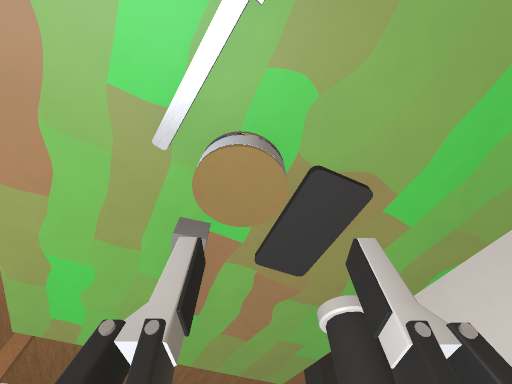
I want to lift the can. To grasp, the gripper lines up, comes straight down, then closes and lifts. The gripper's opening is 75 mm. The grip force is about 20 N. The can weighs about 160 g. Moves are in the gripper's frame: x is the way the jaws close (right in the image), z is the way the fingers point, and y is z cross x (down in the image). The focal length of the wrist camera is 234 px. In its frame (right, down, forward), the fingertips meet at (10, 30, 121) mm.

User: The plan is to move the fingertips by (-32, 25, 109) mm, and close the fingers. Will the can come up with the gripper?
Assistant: No
